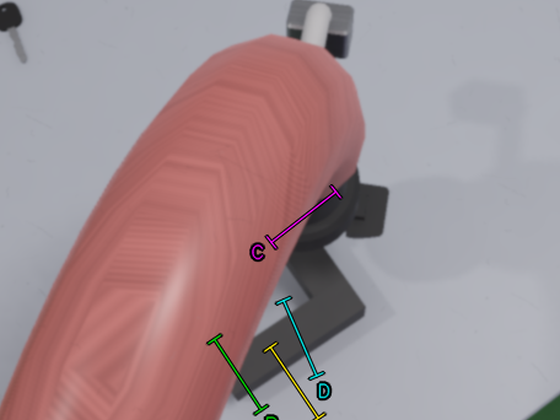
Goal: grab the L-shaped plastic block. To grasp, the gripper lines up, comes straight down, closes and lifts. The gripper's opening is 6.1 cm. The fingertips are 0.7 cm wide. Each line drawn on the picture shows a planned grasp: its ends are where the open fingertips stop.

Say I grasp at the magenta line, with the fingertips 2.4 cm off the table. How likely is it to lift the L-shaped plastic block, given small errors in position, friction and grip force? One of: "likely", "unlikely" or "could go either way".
unlikely
